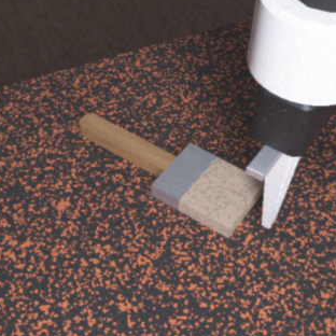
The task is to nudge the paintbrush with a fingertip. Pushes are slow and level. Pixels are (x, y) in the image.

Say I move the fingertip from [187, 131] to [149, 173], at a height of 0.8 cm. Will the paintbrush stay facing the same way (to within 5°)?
No
